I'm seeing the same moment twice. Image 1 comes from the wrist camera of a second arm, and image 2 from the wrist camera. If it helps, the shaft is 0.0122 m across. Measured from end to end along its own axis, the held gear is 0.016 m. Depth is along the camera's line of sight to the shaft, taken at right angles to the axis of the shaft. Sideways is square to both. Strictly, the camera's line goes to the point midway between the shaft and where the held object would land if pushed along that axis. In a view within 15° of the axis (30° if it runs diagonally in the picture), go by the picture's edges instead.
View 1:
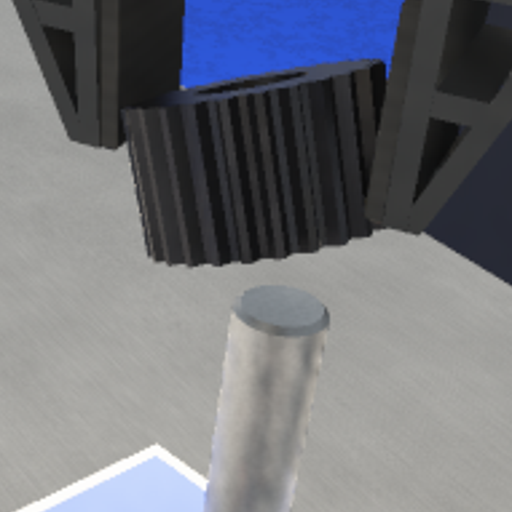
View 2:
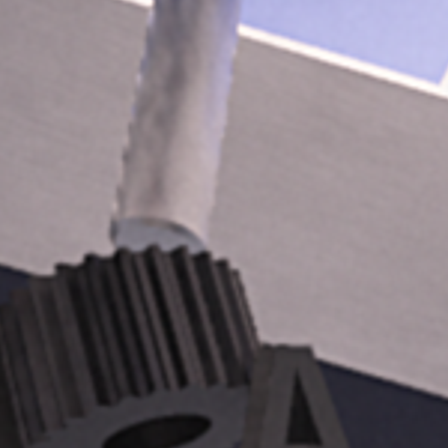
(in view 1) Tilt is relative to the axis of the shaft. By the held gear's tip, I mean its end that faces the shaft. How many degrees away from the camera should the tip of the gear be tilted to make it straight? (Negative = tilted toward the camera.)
13.4°

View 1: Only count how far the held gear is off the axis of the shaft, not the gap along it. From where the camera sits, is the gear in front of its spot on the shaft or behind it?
in front

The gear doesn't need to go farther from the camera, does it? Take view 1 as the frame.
Yes, it does.

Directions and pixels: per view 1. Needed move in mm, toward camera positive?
-8.0 mm

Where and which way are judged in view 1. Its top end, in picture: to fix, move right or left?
right

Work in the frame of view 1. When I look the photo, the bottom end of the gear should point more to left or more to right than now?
left

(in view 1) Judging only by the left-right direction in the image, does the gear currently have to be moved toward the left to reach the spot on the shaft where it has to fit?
No

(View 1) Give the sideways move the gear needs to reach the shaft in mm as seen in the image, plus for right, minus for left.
+2.6 mm

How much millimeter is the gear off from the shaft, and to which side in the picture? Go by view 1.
2.6 mm to the left
